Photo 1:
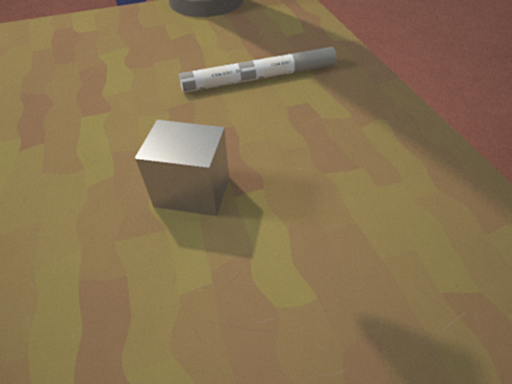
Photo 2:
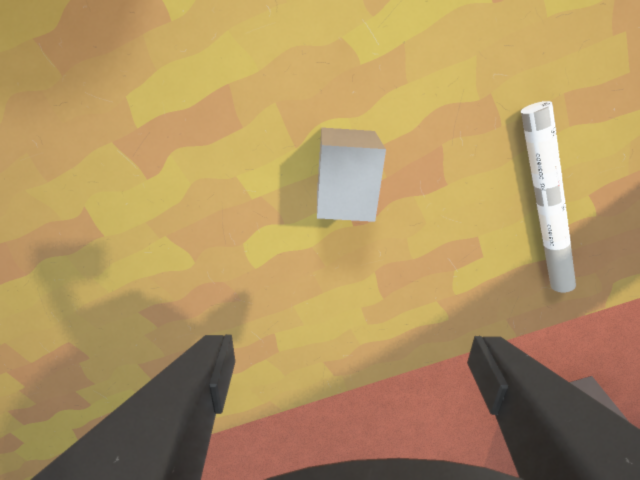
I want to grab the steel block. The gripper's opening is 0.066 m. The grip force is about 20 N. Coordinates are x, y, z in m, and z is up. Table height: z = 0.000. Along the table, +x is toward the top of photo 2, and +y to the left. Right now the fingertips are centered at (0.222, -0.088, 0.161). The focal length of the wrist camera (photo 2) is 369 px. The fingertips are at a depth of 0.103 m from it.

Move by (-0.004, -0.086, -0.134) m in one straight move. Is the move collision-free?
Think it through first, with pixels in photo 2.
Path of the gripper's tip: (352, 348) to (476, 189)
Height above the table: 0.161 m to 0.027 m
Nothing is in the way.
Answer: Yes
